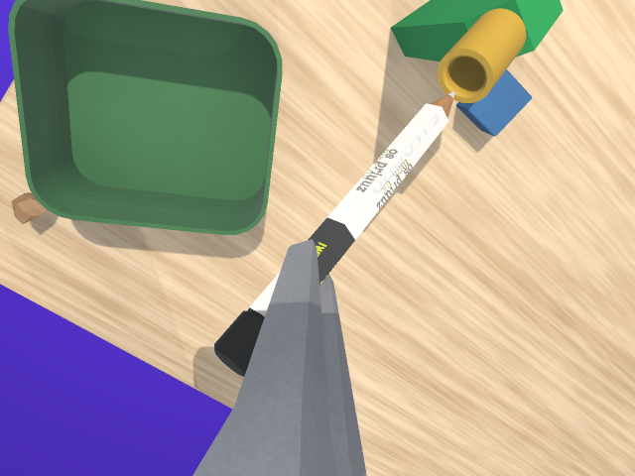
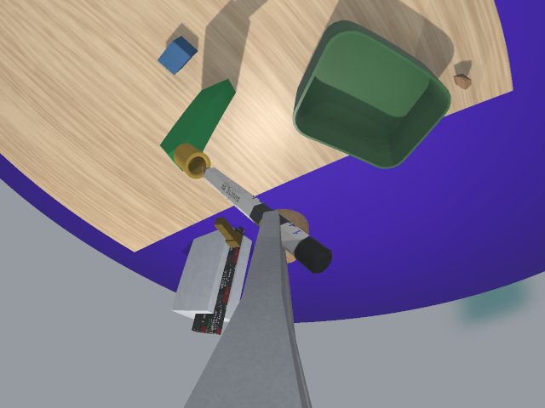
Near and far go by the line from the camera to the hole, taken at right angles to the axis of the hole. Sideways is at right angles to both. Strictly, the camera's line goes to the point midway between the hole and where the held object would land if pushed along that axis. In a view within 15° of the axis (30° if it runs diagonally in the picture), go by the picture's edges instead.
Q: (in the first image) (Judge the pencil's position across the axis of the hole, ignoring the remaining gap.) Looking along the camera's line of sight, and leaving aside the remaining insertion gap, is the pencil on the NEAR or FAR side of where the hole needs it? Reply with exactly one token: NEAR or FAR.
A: FAR
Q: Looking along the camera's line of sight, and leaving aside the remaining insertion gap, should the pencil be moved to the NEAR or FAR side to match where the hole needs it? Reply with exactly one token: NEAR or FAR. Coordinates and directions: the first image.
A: NEAR
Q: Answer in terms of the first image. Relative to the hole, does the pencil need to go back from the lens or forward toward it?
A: Forward toward the lens, 1.0 mm.
